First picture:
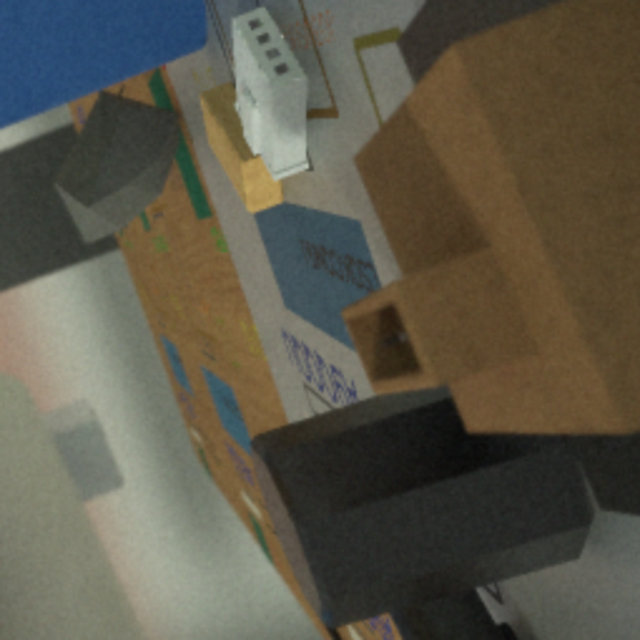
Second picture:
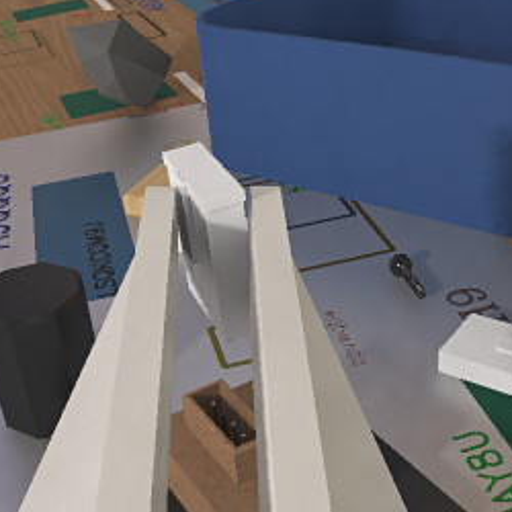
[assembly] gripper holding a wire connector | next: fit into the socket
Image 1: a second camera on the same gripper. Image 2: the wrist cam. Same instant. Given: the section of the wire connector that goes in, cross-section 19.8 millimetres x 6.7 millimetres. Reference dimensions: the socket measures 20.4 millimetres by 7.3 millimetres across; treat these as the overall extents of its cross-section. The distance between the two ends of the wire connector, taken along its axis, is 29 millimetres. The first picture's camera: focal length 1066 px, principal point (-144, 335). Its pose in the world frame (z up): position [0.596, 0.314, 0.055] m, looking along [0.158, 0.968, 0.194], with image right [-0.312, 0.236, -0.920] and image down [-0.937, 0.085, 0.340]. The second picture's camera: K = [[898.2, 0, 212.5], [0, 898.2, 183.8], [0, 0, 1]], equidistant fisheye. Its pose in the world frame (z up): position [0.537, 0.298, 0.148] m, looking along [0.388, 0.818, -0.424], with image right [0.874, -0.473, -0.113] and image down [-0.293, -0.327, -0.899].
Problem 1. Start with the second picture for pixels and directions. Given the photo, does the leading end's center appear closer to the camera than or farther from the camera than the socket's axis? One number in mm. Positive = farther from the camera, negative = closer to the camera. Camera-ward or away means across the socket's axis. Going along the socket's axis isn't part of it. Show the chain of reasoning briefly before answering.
The second picture: leading end at (223, 309), socket at (227, 413)
The first picture: leading end at (104, 437), socket at (381, 344)
Let g be the gap along the axis, d the offset away from the second picture's camera, and s the offset to the right in the second picture
s ≈ 1.9 mm
In the second picture it looks 19.1 mm out along the axis: 0.77 g + 0.64 d = 19.1
In the first picture it looks 26.6 mm out along the axis: 0.97 g + 0.21 d - 0.1 s = 26.6
Solving: g = 28.6 mm, d = -4.6 mm
=> -4.6
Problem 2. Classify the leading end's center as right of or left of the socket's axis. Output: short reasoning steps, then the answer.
Leading end at (223, 309), socket at (227, 413)
Gap along the axis ≈ 28.4 mm
Pushed straight in, it lands at (238, 425)
Its miss has a component of 9.6 px right
Scale that way ≈ 4.91 px/mm
Offset = 9.6 / 4.91 = 2.0 mm
=> right
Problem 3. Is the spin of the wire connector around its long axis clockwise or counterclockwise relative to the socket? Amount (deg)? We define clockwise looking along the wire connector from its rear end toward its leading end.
clockwise, 8°
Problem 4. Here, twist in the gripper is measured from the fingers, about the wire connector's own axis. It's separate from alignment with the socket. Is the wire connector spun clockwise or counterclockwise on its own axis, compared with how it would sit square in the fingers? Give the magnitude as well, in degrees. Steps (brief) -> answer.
Across its leading end, its midline runs from (206, 315) to (240, 304)
Square in the fingers, that would run from (205, 311) to (241, 307)
So it's rolled about 20° counterclockwise
=> counterclockwise, 20°
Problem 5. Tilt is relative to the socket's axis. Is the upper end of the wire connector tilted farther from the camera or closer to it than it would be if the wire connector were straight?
closer
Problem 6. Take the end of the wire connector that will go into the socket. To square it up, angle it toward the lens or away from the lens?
Toward the lens
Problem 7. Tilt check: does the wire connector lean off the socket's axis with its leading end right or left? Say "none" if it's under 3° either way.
none
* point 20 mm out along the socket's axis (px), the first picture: (184, 410)
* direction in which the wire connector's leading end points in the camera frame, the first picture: [0.91, -0.38, -0.16]
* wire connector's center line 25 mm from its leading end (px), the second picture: (204, 191)
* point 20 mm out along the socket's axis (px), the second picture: (216, 335)
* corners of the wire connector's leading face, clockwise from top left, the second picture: (189, 289), (221, 278), (261, 332), (225, 344)
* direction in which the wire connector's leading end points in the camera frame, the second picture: [0.14, 0.88, 0.46]
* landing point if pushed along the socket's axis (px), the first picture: (393, 341)
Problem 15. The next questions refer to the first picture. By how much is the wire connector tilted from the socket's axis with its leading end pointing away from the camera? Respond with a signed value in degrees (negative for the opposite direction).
2
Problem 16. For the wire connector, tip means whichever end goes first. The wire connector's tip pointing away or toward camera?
away
